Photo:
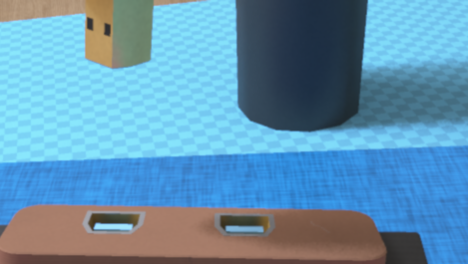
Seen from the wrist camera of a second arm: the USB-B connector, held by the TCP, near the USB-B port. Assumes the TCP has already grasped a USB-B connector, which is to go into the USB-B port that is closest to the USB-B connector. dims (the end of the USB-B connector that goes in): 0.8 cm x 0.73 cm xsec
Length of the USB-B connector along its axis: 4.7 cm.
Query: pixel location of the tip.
(115, 59)
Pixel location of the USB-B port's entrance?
(113, 222)
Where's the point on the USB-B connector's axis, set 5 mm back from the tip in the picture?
(116, 27)
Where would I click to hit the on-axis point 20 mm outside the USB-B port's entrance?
(108, 108)
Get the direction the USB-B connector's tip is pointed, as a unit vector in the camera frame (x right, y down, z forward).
[-0.08, 0.85, 0.52]
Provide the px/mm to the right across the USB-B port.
5.9
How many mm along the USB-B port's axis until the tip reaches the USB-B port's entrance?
28.6 mm
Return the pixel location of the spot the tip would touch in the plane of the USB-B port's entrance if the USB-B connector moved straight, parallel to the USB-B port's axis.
(121, 230)
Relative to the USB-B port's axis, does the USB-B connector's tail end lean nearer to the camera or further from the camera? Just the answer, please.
nearer
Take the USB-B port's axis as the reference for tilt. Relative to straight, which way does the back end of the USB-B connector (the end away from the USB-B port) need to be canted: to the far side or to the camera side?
Far side
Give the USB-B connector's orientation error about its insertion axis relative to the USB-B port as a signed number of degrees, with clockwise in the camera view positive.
37°
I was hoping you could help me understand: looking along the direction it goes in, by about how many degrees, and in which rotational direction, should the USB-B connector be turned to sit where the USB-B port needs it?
37° counterclockwise
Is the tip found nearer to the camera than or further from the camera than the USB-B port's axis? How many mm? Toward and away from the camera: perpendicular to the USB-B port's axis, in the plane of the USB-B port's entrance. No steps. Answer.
nearer, 3.6 mm
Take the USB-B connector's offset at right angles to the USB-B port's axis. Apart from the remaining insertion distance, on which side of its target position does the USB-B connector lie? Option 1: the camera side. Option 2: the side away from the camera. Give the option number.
1
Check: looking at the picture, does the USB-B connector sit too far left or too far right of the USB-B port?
Too far right
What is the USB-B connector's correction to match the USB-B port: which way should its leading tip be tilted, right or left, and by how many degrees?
Right, 3 degrees
